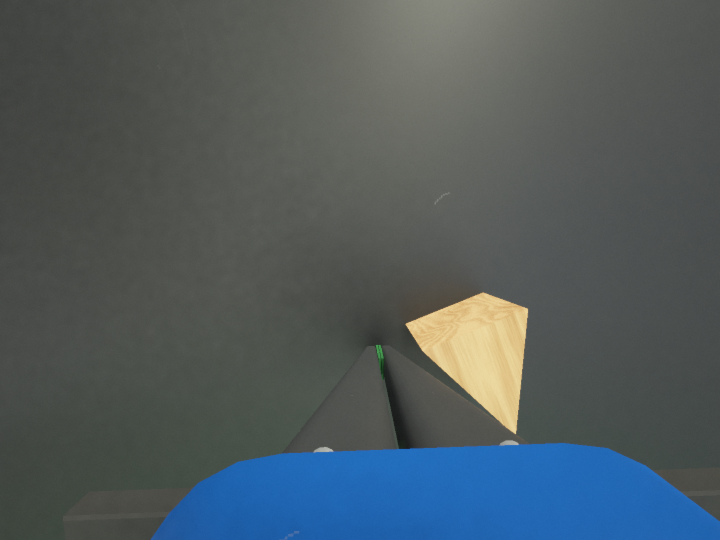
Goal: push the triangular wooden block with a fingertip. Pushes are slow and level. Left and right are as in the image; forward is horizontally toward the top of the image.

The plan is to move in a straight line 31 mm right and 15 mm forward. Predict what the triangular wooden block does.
It slides, and turns clockwise by about 50° (seen from above).

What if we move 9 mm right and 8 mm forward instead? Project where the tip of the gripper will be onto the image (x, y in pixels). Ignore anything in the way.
(394, 339)

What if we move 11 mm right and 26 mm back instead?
(397, 403)

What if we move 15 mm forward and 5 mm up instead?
(379, 329)
